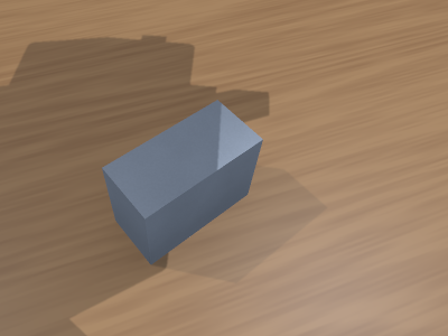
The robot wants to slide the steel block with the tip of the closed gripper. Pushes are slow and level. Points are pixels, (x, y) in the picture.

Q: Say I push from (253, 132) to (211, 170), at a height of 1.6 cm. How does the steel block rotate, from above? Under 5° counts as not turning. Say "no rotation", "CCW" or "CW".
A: no rotation
